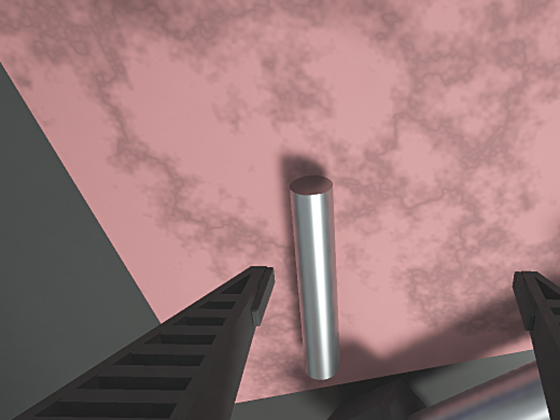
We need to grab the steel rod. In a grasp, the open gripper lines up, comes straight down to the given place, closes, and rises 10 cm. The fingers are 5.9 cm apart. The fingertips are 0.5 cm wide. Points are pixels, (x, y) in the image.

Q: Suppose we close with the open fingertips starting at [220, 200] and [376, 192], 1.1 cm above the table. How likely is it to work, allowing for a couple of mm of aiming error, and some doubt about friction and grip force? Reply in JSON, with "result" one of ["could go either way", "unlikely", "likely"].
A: {"result": "could go either way"}
